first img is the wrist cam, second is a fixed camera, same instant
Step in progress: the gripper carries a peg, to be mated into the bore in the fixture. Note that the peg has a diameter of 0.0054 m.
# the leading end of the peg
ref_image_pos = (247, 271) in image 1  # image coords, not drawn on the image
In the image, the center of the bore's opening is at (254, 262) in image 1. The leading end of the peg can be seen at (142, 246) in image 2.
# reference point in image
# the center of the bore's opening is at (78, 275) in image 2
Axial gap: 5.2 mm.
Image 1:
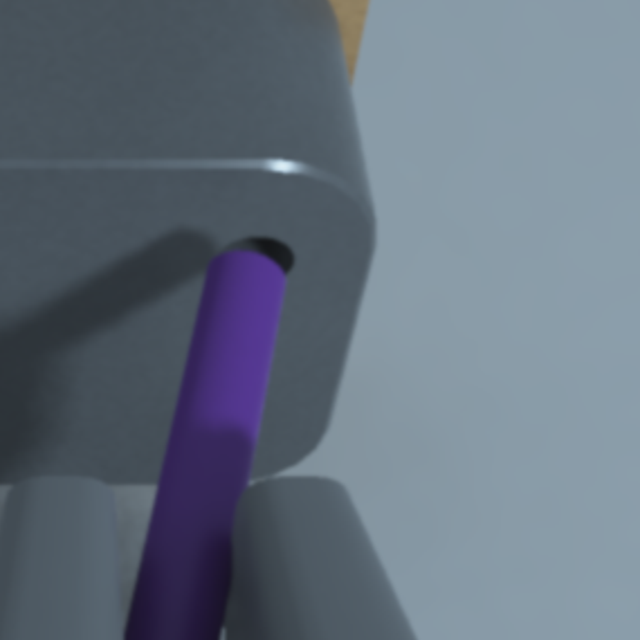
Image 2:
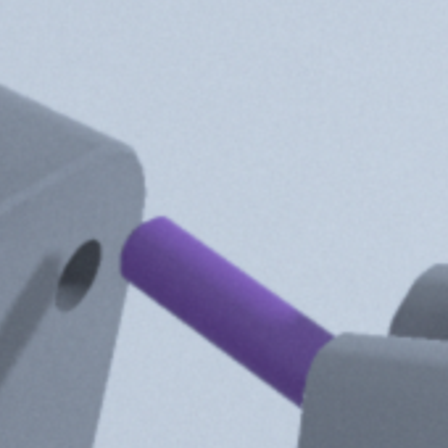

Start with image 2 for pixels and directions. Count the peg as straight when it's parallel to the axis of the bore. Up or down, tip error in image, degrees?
Up 8°
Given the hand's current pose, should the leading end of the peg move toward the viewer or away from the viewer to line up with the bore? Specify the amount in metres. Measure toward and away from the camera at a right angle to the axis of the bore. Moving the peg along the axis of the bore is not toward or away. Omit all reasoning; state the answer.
0.004 m away
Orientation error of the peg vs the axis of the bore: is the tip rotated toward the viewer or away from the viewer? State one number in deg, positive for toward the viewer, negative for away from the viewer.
-12
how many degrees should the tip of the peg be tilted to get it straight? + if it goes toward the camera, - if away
+12°
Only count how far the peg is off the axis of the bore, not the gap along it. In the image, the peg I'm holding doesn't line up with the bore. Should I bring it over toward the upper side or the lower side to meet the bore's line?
lower
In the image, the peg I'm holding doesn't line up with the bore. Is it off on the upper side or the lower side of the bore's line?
upper
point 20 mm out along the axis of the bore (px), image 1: (283, 508)
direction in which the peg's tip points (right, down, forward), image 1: [0.24, -0.72, 0.65]
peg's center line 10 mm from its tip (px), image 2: (242, 318)
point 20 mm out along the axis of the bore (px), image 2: (317, 396)
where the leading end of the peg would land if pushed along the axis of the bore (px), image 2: (81, 215)
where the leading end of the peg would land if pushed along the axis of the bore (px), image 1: (240, 211)
